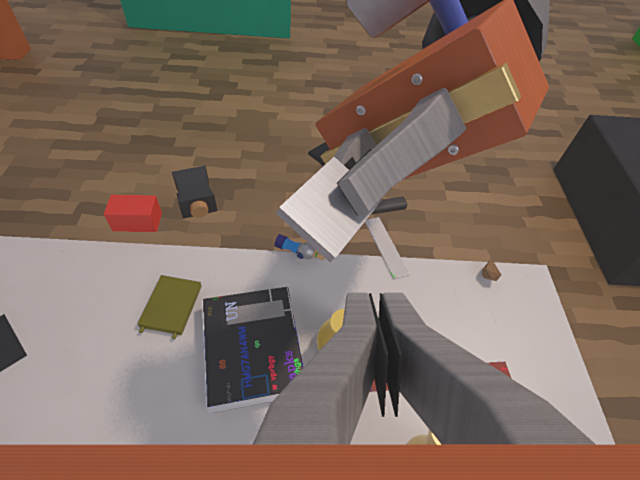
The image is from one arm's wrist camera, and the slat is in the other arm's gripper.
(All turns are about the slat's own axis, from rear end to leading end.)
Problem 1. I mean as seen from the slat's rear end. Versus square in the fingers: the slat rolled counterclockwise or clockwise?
clockwise
